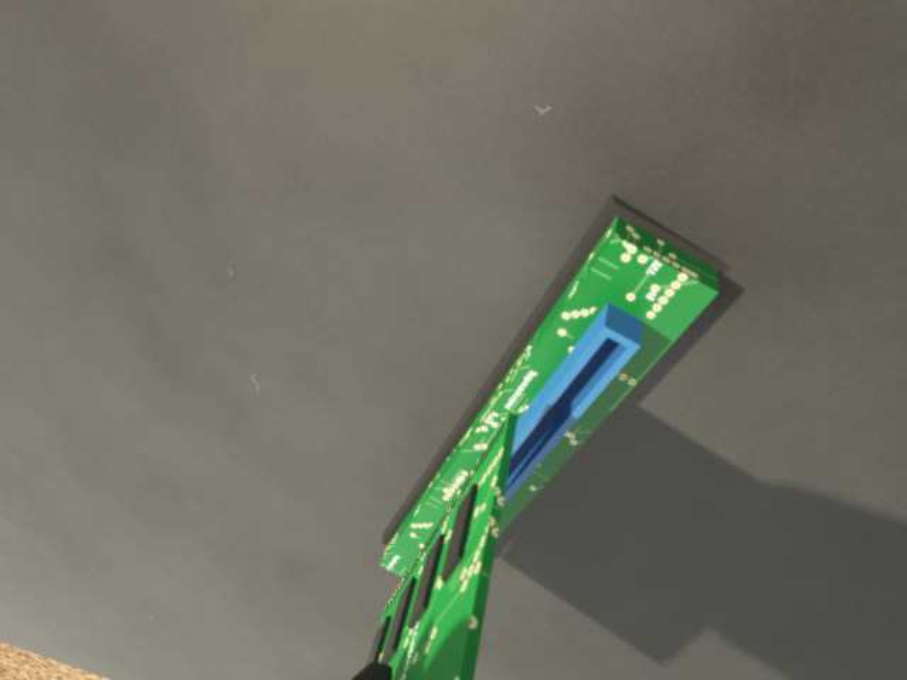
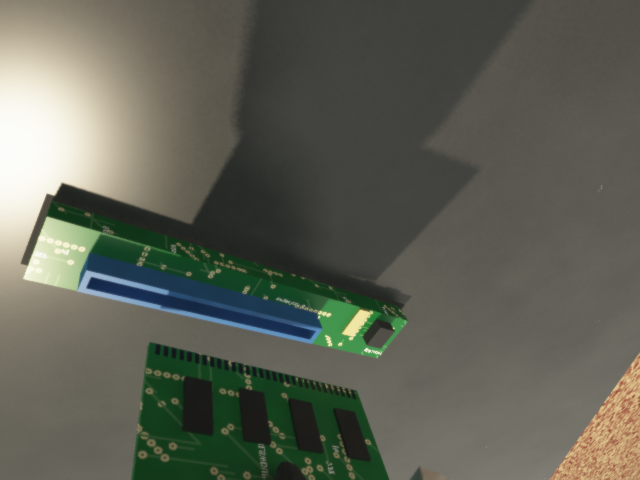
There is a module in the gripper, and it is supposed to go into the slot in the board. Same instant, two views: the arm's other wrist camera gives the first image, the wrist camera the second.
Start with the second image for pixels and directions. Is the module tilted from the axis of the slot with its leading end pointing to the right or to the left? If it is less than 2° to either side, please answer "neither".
right
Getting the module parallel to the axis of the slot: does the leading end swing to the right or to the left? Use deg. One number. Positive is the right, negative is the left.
-3.6
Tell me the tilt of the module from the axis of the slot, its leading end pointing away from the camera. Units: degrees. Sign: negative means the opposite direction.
5.1
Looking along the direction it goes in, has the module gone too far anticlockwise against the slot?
Yes
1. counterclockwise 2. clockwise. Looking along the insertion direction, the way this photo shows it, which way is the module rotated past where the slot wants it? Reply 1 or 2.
1
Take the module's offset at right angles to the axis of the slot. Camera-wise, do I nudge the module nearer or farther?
nearer
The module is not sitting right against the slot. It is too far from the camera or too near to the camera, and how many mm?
Too far from the camera, by 15 mm.
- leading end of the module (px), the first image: [443, 521]
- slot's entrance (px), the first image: [525, 454]
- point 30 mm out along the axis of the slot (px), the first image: [491, 590]
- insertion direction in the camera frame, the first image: [0.26, -0.58, 0.77]
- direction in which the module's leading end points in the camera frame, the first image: [0.18, -0.53, 0.83]
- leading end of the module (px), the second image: [262, 370]
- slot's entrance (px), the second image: [214, 312]
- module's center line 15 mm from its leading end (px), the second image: [269, 414]
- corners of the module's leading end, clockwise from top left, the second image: [154, 342], [353, 389], [351, 393], [151, 346]
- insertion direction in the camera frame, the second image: [-0.28, -0.56, 0.78]
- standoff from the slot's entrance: 10 mm
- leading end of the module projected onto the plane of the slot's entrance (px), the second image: [255, 342]
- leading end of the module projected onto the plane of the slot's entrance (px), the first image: [457, 481]
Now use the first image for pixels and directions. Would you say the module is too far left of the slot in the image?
Yes
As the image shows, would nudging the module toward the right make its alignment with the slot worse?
No
